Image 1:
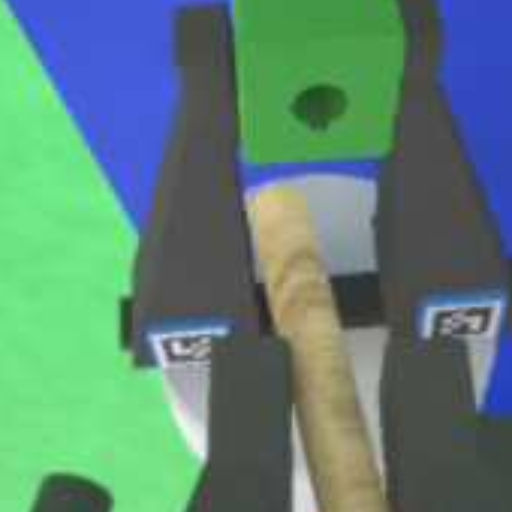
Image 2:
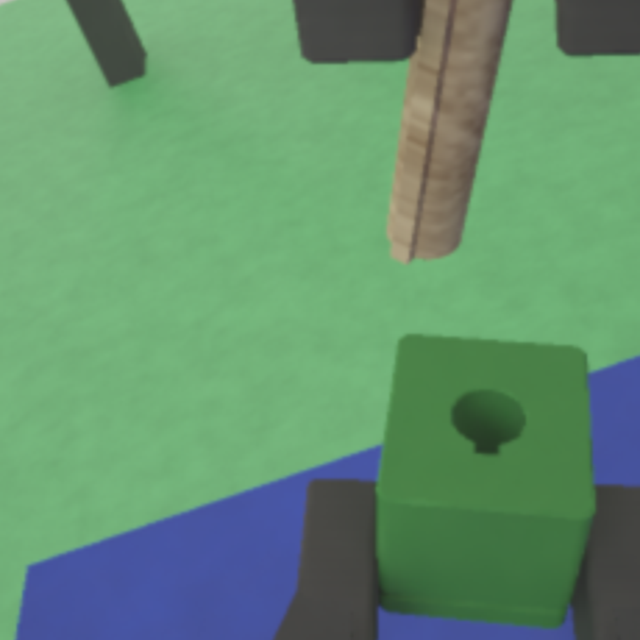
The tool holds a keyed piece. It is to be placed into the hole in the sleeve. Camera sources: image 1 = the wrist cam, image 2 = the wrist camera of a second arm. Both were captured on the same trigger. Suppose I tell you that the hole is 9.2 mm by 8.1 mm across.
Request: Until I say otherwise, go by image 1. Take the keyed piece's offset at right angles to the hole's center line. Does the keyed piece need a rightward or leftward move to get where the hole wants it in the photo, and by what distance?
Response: Rightward, 7.4 mm
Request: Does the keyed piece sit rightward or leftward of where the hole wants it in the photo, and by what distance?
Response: Leftward, 7.4 mm
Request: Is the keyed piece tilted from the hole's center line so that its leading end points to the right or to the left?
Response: Left
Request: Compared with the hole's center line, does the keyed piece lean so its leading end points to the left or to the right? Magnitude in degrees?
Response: Left, 6 degrees
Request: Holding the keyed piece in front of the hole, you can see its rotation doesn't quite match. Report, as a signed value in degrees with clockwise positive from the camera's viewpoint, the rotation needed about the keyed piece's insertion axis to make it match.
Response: -25 degrees
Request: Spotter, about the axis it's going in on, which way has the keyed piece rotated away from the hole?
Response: Clockwise
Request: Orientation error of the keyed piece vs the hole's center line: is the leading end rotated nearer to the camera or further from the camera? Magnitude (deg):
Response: Nearer, 4 degrees
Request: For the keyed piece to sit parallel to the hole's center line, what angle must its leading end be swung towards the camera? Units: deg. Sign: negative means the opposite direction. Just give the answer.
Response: -4
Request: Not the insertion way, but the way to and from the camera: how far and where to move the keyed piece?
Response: 5.6 mm farther from the camera
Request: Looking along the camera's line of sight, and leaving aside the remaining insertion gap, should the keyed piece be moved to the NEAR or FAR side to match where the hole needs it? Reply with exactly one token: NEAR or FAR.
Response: FAR
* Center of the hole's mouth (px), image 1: (320, 105)
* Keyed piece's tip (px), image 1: (277, 200)
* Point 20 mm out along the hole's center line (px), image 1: (338, 218)
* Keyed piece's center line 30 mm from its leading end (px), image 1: (331, 423)
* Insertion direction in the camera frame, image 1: [-0.05, -0.79, 0.61]
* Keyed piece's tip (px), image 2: (423, 236)
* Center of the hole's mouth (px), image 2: (488, 415)
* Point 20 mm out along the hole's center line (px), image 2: (505, 275)
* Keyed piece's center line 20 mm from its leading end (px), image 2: (455, 52)
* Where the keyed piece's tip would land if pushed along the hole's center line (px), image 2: (419, 378)
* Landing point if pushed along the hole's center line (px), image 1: (264, 85)
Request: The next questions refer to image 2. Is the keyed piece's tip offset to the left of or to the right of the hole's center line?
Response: Left
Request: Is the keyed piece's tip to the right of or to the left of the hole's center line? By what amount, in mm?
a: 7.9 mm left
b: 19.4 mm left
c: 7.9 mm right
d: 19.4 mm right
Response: a
